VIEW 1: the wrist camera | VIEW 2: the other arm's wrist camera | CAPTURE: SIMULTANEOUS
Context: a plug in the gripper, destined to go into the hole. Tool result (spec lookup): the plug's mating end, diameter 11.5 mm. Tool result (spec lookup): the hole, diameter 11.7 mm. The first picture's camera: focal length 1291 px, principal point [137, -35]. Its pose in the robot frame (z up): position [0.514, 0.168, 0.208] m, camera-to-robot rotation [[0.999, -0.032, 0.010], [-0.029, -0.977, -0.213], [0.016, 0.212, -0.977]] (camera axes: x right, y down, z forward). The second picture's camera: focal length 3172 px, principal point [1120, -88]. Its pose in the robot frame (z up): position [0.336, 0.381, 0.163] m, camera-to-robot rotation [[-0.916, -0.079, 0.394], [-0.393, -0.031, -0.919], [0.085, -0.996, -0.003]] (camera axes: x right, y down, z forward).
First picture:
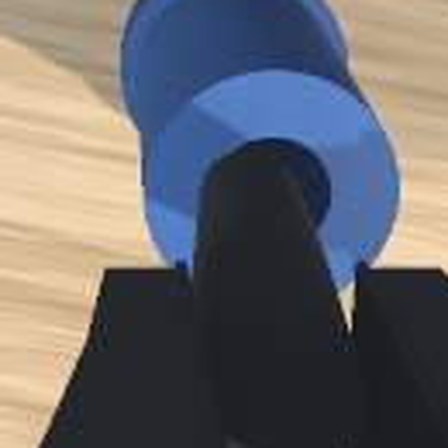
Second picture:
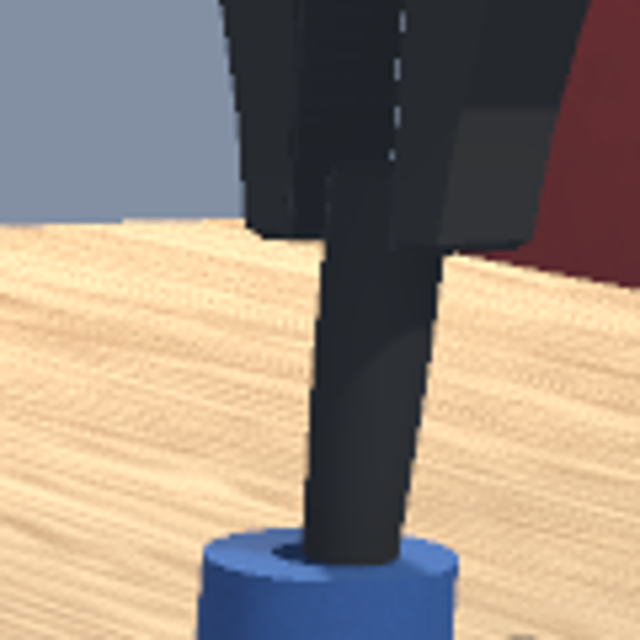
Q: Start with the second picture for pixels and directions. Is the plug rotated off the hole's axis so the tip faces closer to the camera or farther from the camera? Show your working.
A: If it were straight, the plug would be seen about 78° from end-on
It's seen about 75° from end-on
Its back end leans 78 - 75 = 3° closer to the camera, so its tip points farther from the camera
=> farther
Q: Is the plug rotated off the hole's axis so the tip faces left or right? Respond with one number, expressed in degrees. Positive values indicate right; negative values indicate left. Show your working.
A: Tip at [350, 553]
30 mm back along its center line: [383, 256]
If it were straight, that would be at [375, 253]
The difference has a component of 8.3 px right
At about 10.32 px/mm, that's 8.3 / 10.32 = 0.8 mm
Its back end leans asin(0.8 / 30) = 2° that way, so its tip points left
=> -2
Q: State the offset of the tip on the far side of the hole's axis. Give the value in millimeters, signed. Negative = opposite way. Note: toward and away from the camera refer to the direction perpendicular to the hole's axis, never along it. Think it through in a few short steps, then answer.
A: The second picture: tip at [350, 553], hole at [331, 553]
The first picture: tip at [249, 195], hole at [271, 194]
Let g be the gap along the axis, d the offset away from the second picture's camera, and s the offset to the right in the second picture
s ≈ 1.7 mm
In the second picture it looks 0.1 mm out along the axis: 0.98 g + 0.21 d = 0.1
In the first picture it looks -0.5 mm out along the axis: 0.4 g + 0.86 d + 0.32 s = -0.5
Solving: g = 0.4 mm, d = -1.4 mm
=> -1.4
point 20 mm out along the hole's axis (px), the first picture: [300, 288]
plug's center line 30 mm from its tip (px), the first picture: [269, 344]
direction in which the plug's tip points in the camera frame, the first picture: [0.03, -0.19, 0.98]
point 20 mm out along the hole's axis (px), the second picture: [348, 354]
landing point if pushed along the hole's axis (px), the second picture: [349, 557]
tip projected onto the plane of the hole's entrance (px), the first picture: [248, 194]
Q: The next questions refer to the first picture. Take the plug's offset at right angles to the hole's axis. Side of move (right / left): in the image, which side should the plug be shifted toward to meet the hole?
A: Right
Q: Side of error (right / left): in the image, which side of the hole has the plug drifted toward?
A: Left
